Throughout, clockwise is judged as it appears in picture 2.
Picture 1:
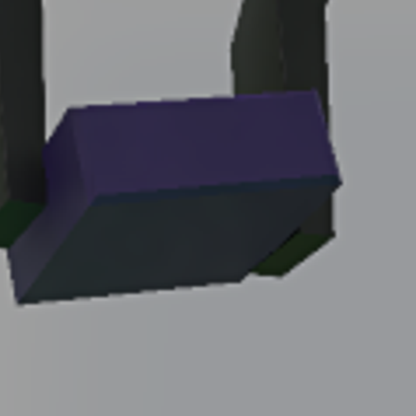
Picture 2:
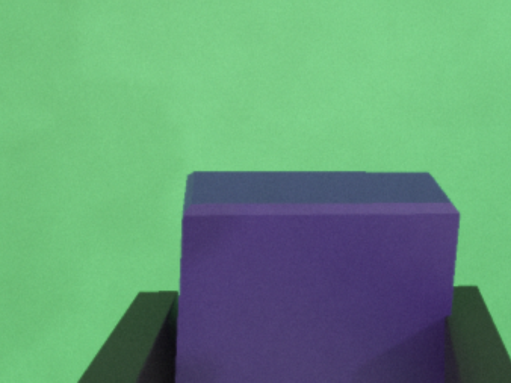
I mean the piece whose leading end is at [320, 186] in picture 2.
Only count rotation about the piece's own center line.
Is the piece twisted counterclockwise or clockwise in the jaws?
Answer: counterclockwise
